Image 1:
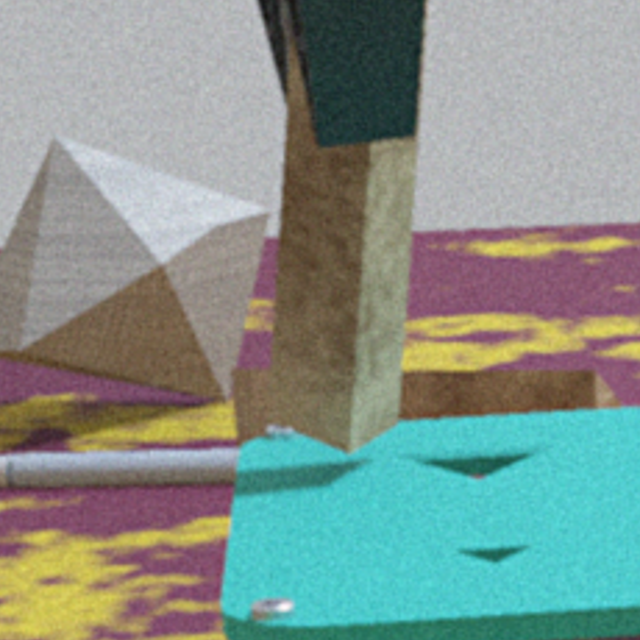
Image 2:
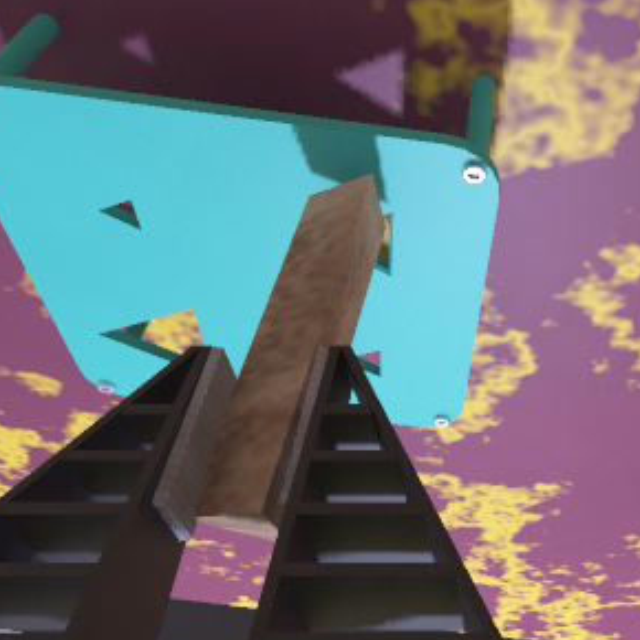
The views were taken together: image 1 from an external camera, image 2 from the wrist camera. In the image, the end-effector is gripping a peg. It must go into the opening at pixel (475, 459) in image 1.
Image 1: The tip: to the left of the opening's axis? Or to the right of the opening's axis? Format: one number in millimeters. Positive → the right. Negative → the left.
-16.4
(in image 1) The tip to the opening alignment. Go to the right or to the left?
Right
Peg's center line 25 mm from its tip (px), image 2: (318, 310)
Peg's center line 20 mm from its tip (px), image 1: (349, 270)
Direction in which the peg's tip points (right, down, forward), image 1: [-0.09, 0.94, 0.32]
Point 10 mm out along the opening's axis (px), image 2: (356, 277)
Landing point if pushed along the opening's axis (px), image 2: (360, 184)
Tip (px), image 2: (355, 199)
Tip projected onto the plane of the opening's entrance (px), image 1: (340, 469)
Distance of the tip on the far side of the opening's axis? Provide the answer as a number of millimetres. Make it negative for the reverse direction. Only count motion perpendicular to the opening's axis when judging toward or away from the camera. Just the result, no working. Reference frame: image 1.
-0.9
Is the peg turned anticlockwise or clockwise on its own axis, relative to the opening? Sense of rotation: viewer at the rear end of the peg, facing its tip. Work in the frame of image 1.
Anticlockwise
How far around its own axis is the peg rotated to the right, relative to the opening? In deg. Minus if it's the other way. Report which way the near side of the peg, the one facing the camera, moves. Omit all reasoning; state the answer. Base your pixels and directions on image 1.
8.1
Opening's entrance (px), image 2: (365, 242)
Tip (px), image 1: (338, 433)
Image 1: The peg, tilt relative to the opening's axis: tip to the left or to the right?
Left
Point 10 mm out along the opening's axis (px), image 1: (471, 378)
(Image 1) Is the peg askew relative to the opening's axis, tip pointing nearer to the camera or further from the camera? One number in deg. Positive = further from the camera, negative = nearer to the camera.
4.1
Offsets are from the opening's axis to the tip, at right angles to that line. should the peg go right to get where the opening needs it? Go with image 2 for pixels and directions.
yes
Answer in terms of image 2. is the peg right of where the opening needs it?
no
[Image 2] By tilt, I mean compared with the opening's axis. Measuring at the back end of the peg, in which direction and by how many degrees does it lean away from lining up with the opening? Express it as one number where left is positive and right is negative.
+2.6°
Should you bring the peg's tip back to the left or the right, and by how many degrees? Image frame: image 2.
The left, 2.6°
